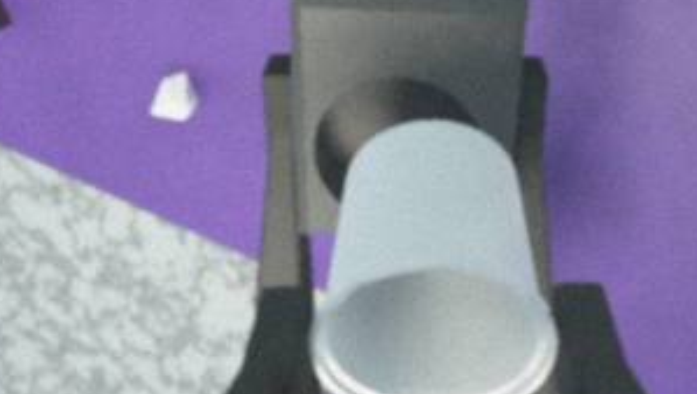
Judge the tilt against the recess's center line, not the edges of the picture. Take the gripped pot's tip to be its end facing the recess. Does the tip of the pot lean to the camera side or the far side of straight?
It leans to the camera side, by 9°.
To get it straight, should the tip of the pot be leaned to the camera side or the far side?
Lean it 9° to the far side.
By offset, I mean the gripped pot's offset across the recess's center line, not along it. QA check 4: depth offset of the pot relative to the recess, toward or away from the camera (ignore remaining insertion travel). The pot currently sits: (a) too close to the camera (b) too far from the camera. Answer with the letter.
a
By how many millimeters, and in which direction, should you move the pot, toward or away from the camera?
3.0 mm away from the camera
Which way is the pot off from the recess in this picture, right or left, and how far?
Right, 6.8 mm
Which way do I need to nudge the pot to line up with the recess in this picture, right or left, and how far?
Left, 6.8 mm
